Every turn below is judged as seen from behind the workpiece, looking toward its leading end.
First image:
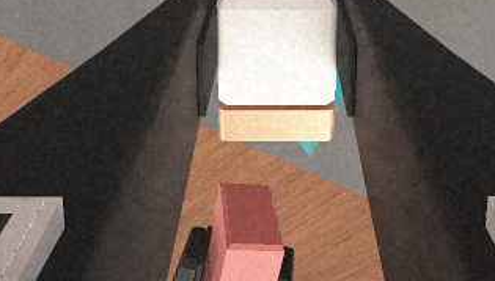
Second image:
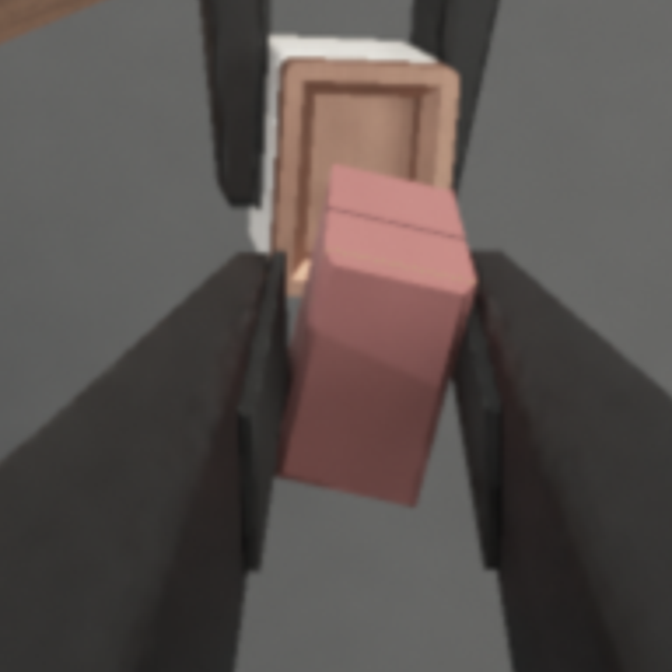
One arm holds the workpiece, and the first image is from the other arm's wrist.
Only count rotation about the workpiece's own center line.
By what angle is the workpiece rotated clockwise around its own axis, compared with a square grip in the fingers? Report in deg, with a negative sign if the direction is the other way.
14
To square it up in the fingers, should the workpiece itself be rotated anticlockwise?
yes
